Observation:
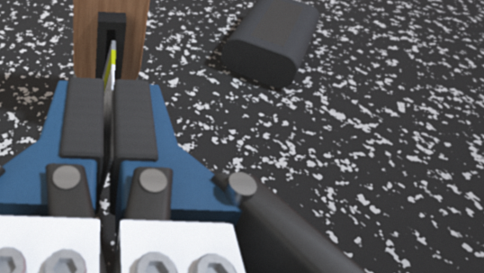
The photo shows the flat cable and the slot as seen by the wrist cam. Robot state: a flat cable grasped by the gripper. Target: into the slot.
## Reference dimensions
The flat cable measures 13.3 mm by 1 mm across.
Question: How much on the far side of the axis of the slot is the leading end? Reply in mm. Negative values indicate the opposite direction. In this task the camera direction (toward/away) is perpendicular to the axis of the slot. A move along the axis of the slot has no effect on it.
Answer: 2
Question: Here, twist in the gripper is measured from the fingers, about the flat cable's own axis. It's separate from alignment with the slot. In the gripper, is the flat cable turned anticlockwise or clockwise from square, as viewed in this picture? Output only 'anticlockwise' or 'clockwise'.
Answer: clockwise
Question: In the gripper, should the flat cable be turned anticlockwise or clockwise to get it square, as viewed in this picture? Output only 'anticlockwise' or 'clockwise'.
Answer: anticlockwise
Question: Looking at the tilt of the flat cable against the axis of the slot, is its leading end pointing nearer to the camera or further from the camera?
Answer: Nearer
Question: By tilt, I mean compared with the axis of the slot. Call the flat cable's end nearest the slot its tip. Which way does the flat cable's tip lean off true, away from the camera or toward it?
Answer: Toward
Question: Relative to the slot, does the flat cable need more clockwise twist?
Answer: No.
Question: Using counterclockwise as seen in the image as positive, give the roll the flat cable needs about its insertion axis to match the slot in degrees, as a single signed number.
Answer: 8
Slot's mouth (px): (109, 52)
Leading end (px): (108, 59)
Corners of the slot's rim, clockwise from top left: (107, 30), (116, 30), (112, 72), (104, 72)
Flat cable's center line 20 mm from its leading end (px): (107, 112)
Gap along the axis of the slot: 0 mm
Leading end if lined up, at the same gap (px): (109, 53)
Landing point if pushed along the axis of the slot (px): (108, 58)
